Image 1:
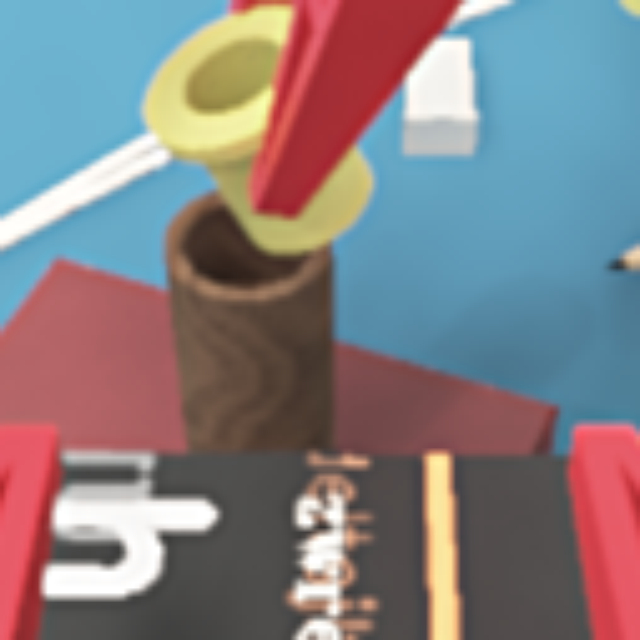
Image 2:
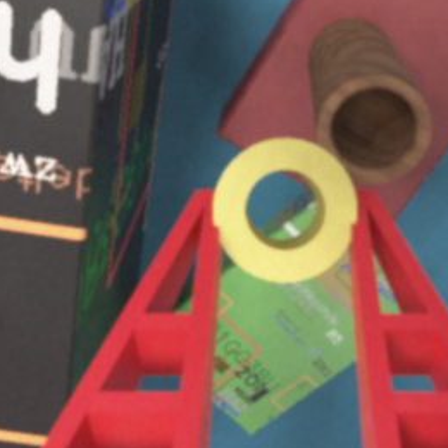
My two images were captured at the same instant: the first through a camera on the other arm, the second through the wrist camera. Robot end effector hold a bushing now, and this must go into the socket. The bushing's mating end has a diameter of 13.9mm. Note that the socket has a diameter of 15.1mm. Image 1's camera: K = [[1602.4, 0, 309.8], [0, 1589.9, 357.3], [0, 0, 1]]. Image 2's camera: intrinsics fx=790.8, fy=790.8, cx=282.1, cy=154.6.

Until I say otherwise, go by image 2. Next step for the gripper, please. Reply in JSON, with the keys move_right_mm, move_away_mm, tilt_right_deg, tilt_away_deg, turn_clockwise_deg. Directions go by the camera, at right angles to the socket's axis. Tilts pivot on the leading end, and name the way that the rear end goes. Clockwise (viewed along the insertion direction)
{"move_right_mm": 16.7, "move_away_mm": -2.3, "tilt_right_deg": -5, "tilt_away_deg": 22, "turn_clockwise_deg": 0}
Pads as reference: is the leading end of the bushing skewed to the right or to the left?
left
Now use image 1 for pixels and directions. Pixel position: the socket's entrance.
(248, 240)
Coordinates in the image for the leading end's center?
(308, 201)
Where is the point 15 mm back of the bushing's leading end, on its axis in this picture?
(245, 96)
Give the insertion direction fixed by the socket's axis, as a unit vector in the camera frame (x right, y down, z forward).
[0.02, 0.67, 0.74]
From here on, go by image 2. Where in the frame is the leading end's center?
(281, 204)
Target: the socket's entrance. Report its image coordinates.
(374, 130)
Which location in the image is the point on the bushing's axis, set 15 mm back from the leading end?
(284, 209)
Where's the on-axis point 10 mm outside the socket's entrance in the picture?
(380, 151)
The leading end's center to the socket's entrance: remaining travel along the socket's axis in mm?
19.9 mm
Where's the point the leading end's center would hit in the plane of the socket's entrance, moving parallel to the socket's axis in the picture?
(281, 157)
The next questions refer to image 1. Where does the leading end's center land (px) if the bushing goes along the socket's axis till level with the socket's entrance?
(311, 333)
